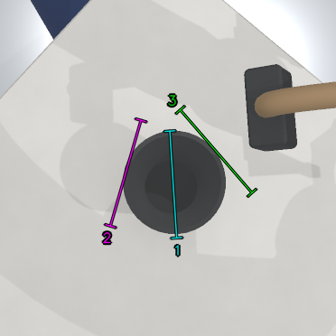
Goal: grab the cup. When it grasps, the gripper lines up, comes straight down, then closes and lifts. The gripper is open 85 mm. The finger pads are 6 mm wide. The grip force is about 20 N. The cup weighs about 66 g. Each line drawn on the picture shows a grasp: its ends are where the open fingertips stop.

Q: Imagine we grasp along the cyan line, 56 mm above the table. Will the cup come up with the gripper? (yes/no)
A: yes
